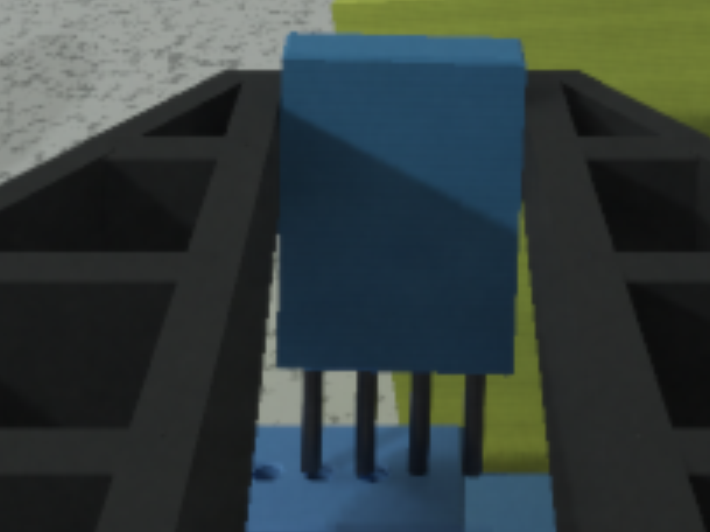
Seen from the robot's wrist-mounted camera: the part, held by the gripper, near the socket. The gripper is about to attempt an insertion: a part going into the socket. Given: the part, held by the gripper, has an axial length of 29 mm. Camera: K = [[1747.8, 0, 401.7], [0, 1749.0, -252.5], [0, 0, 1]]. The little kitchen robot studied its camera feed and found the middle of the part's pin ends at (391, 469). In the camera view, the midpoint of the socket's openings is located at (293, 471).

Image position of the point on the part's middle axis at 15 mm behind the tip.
(397, 254)
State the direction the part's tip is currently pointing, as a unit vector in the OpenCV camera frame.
[-0.03, 0.99, 0.17]
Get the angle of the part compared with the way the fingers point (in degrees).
94
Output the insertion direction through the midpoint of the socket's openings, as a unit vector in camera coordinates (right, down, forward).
[0.01, 0.99, 0.16]
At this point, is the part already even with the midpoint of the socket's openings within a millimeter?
yes
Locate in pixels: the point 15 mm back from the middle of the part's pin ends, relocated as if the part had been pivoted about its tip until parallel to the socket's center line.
(388, 254)
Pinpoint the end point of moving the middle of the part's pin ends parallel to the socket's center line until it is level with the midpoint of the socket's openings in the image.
(391, 475)
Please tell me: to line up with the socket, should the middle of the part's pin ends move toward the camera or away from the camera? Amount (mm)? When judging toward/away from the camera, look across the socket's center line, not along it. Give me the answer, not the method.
0.9 mm away
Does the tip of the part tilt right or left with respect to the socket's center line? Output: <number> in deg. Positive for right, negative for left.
-2
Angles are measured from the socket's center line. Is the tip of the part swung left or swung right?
It's swung left.
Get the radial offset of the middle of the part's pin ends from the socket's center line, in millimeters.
6.5
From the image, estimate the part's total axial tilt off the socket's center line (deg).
2
